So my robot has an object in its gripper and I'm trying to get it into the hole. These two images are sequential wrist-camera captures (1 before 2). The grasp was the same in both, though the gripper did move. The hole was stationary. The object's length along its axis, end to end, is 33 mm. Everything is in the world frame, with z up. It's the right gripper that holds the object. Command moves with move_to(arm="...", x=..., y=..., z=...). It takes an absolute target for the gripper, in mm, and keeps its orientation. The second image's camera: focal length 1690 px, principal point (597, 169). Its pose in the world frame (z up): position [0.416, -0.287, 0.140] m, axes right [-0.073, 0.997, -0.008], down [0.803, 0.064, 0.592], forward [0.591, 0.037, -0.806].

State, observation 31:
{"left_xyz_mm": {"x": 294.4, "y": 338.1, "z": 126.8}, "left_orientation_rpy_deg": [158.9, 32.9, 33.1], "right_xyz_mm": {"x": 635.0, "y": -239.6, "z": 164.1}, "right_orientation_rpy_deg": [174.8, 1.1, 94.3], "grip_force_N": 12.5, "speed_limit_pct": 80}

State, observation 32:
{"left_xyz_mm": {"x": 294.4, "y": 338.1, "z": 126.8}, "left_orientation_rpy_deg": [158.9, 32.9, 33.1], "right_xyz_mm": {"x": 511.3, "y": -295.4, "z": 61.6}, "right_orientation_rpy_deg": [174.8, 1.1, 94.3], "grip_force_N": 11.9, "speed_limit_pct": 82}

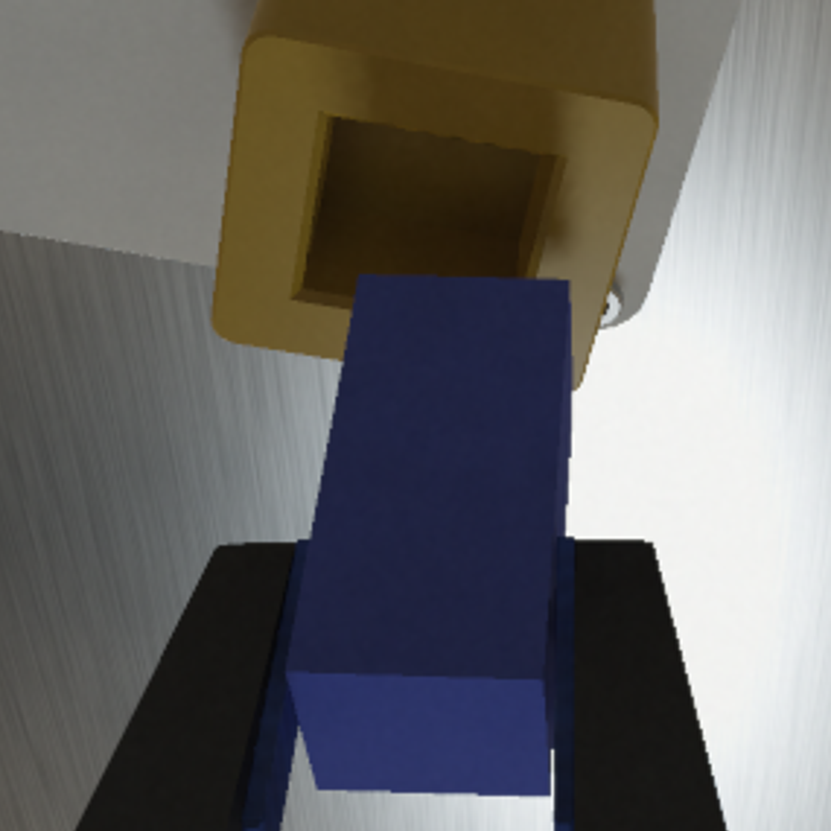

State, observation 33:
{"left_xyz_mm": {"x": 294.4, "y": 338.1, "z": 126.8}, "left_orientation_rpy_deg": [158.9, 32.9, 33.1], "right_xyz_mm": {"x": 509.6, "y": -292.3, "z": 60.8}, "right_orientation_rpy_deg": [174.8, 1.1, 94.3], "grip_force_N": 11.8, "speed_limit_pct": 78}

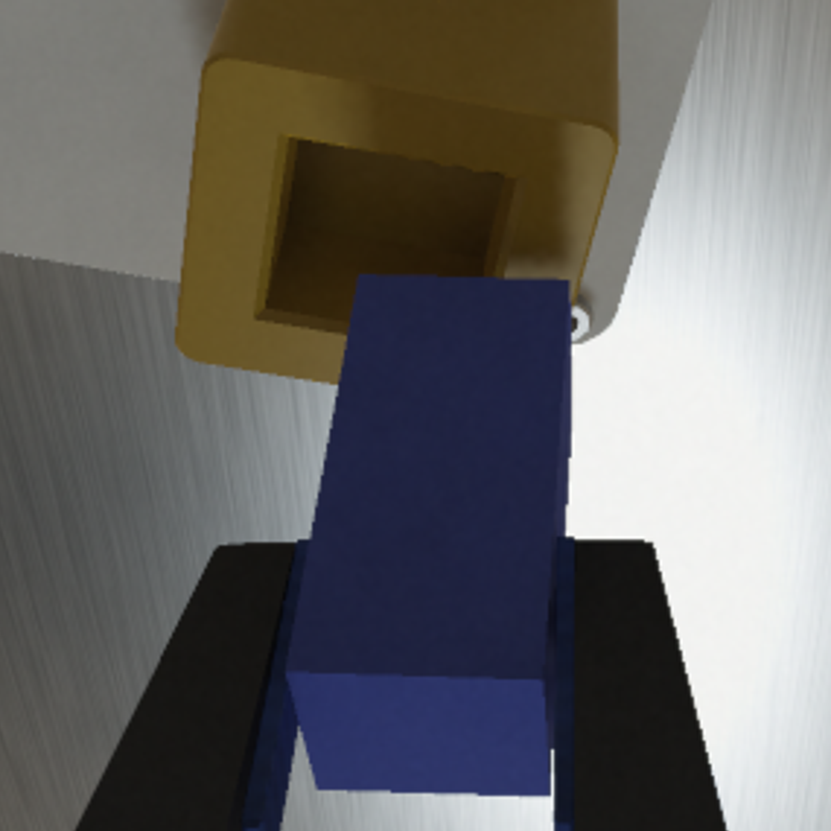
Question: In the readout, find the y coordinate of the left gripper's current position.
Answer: 338.1
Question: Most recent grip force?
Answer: 11.8 N
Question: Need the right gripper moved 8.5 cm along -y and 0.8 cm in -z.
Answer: move_to(arm="right", x=509.6, y=-377.3, z=52.8)
